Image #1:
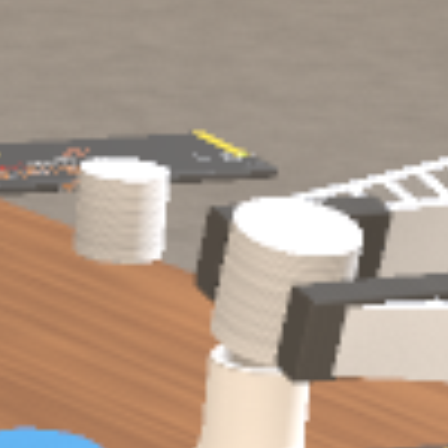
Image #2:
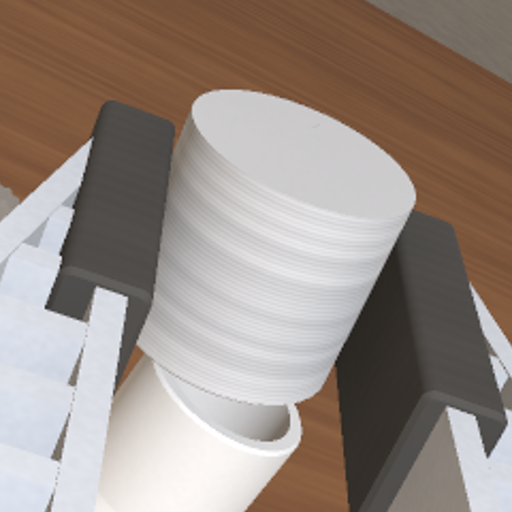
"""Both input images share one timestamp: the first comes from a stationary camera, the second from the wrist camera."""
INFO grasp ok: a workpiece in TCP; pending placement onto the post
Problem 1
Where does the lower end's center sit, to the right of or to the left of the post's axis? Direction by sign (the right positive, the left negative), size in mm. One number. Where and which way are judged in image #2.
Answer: -4.0

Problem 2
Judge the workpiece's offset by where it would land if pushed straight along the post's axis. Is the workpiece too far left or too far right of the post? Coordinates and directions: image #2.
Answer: left

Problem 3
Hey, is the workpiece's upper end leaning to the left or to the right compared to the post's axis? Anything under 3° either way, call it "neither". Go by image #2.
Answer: left
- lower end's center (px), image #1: [274, 337]
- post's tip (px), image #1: [260, 357]
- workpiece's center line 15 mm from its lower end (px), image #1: [290, 262]
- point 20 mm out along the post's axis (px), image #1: [271, 250]
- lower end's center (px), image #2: [221, 333]
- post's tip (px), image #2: [229, 387]
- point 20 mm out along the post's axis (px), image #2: [338, 246]
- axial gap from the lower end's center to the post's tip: 4.9 mm
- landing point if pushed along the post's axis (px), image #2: [196, 367]
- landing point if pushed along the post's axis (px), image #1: [271, 364]
